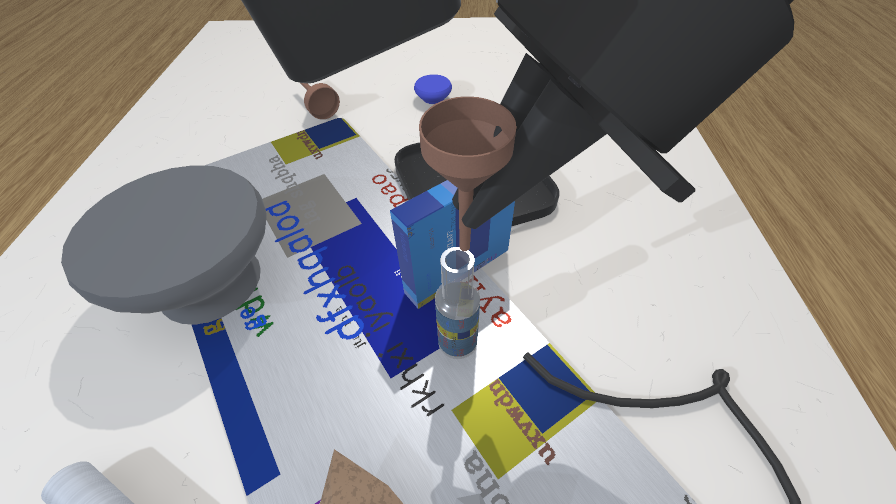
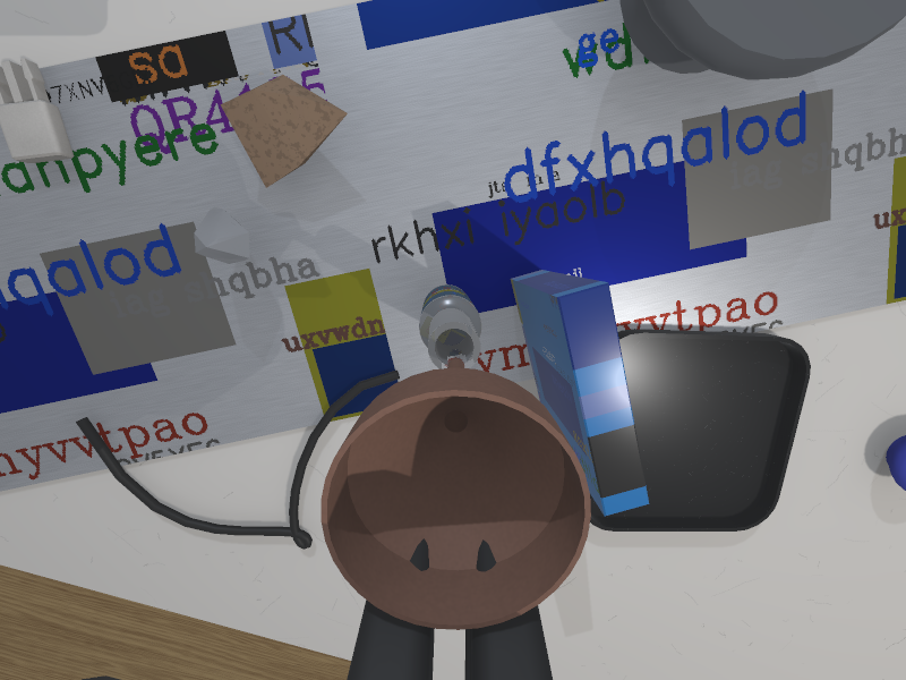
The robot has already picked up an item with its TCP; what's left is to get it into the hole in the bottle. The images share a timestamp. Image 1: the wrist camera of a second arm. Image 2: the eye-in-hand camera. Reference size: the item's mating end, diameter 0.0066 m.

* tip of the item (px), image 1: [464, 247]
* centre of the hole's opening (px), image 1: [457, 259]
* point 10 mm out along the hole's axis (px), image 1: [457, 247]
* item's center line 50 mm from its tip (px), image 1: [466, 173]
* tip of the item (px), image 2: [456, 366]
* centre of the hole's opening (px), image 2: [454, 347]
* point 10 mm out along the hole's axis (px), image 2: [455, 355]
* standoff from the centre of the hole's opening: 8 mm
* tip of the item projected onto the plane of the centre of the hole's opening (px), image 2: [454, 359]
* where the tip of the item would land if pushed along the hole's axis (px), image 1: [464, 257]
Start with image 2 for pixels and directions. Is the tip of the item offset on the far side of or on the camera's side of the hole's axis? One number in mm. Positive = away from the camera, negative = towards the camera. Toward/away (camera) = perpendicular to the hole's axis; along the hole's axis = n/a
4
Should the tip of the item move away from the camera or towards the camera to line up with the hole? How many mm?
towards, 4 mm
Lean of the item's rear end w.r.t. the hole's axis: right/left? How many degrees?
left, 3 degrees
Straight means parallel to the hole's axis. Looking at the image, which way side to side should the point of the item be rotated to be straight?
Left
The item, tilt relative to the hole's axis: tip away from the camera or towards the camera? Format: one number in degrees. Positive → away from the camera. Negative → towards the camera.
1
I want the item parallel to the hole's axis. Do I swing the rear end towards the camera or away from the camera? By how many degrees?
away, 1 degree
